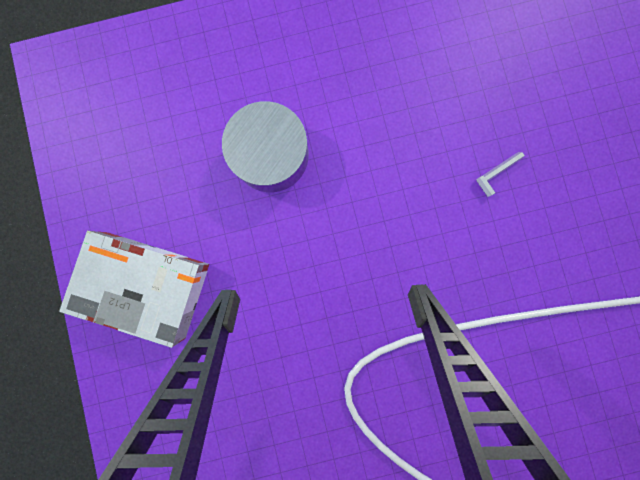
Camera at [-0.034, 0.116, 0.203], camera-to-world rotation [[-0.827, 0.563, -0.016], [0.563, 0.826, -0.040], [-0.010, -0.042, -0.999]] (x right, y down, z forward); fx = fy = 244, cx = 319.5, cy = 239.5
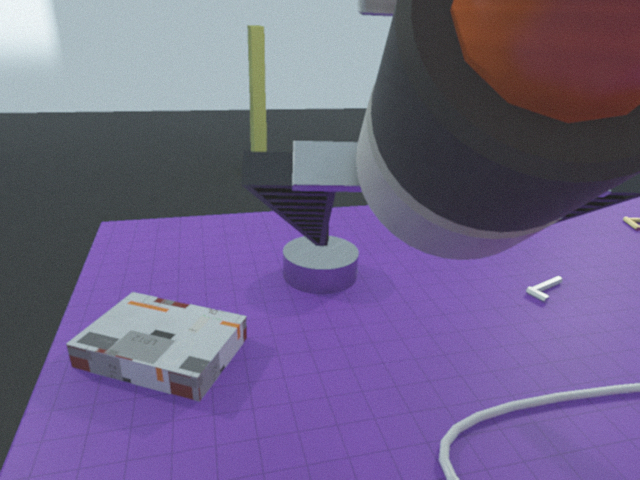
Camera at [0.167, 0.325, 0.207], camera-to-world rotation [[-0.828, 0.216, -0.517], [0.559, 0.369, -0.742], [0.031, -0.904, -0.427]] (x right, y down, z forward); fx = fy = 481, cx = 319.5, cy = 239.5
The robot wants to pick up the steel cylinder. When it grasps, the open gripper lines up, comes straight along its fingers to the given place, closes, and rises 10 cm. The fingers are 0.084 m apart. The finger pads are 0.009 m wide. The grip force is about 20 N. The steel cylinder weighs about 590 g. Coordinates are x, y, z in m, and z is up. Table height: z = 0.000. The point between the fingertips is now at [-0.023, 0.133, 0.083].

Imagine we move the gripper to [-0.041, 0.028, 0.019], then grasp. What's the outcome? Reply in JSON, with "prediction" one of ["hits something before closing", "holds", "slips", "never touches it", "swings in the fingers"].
{"prediction": "holds"}

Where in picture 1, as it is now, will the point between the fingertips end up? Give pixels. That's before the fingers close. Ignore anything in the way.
[266, 151]

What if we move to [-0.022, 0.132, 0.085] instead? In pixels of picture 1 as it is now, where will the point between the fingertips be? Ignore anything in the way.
[320, 291]

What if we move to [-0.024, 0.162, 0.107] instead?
[368, 364]

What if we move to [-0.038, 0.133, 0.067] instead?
[345, 272]

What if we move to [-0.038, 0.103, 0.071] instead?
[314, 227]

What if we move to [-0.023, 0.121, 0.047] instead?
[312, 266]

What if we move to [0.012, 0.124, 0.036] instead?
[273, 297]

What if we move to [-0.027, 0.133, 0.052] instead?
[327, 280]
